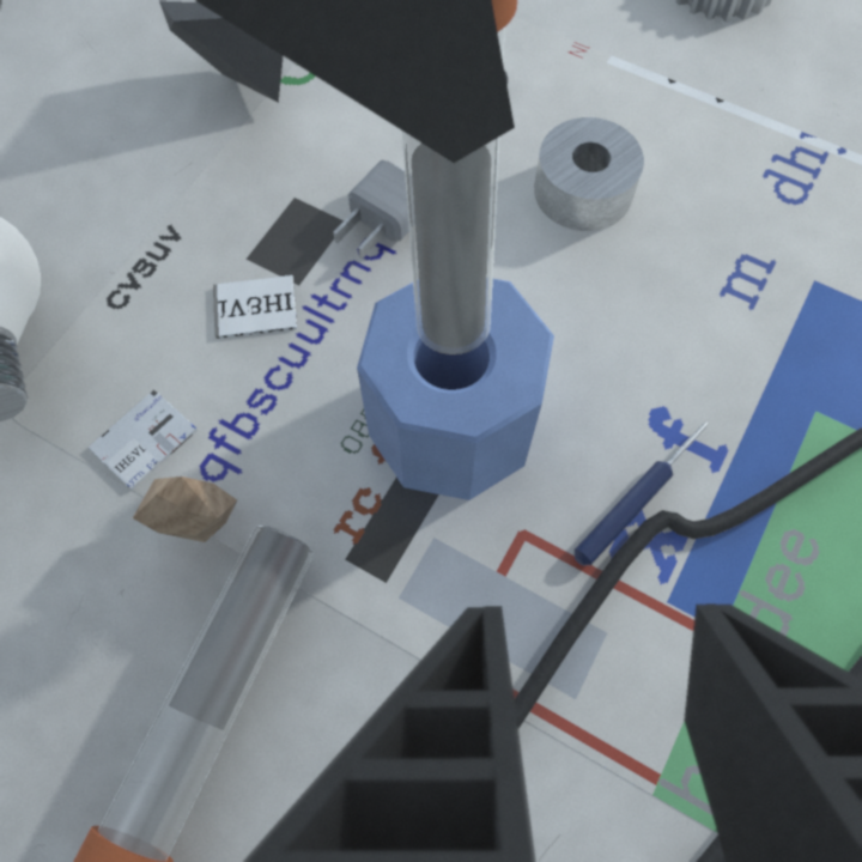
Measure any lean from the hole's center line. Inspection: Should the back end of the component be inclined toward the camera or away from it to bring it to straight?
The back end should be inclined 7.1° toward the camera.
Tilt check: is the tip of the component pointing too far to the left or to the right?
right
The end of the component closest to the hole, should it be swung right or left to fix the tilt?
It should be swung left.
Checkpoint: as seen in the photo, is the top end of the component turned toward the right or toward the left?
left
